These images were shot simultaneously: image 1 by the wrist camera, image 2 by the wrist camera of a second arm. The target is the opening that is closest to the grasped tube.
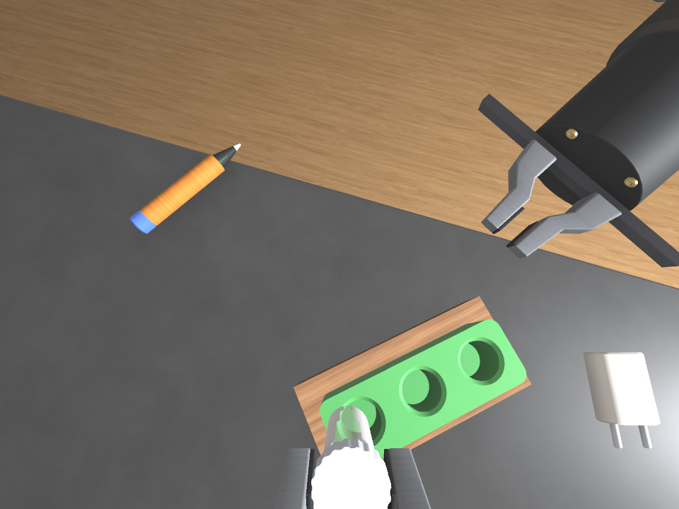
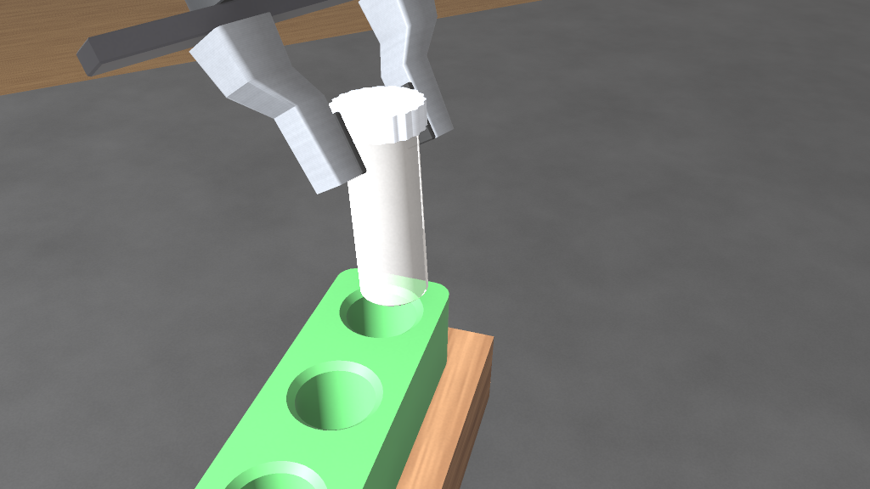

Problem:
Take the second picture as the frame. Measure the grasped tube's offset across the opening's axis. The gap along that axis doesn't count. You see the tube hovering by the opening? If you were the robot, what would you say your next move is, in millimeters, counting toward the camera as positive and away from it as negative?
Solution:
+6 mm
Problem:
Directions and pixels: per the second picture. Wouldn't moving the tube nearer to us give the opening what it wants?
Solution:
Yes
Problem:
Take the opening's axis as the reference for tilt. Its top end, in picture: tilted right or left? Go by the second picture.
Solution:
left
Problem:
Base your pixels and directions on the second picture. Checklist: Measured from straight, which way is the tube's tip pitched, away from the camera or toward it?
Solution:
The tip is pitched 4.5° toward the camera.
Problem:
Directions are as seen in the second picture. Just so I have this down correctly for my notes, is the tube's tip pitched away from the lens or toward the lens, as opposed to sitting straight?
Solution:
Toward
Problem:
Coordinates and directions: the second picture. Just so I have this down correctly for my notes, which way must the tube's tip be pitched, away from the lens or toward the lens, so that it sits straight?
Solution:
Away
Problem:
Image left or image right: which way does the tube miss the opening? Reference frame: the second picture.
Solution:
Image right
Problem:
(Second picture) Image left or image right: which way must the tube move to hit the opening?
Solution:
Image left
